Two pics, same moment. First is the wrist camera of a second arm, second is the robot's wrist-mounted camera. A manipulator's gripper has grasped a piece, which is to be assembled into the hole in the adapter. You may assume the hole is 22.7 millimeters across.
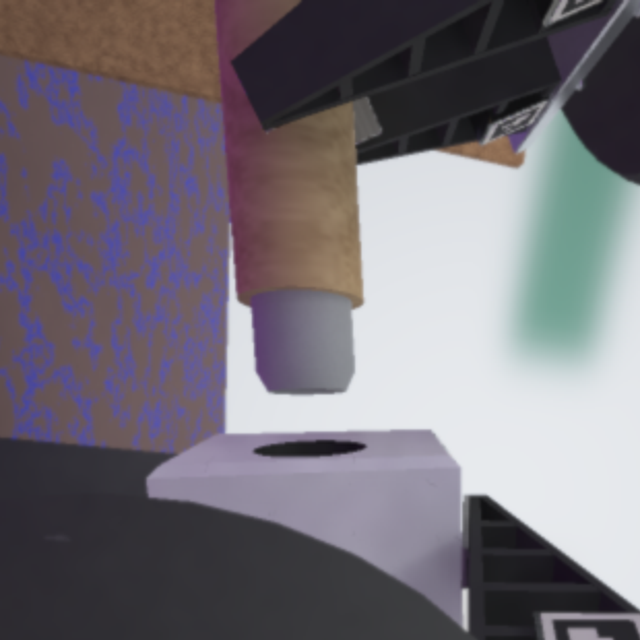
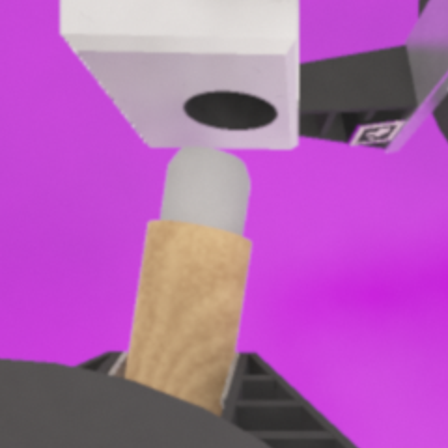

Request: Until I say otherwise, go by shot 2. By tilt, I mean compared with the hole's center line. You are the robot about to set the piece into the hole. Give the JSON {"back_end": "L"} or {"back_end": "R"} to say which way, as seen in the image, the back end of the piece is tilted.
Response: {"back_end": "L"}
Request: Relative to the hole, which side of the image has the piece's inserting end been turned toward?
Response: Right
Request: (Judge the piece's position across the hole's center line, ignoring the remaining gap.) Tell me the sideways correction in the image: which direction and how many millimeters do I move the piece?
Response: Right, 4.4 mm
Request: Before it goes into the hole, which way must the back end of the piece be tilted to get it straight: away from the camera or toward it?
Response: The back end must be tilted 2° toward the camera.
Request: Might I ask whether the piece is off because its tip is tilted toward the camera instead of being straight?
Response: Yes
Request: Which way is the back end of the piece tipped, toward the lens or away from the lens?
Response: Away from the lens
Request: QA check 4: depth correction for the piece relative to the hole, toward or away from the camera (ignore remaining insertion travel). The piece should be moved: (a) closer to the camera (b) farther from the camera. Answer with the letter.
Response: a
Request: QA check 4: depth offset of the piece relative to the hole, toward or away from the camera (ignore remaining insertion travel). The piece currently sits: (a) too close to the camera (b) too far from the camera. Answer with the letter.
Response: b
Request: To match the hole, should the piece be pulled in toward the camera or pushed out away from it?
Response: Pulled in
